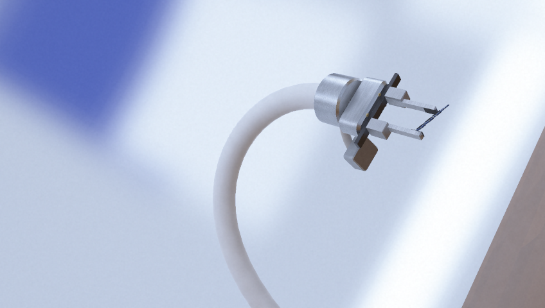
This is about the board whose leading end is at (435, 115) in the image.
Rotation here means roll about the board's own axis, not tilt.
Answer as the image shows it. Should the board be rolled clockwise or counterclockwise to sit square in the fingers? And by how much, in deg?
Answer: counterclockwise, 19.5 deg

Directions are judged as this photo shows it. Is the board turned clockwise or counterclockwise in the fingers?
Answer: clockwise

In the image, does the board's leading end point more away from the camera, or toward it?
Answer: toward

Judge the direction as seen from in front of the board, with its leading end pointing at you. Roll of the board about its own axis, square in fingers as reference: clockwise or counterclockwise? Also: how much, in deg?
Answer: clockwise, 19.5 deg

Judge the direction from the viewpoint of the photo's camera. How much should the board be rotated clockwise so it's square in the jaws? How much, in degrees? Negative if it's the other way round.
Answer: -19.5
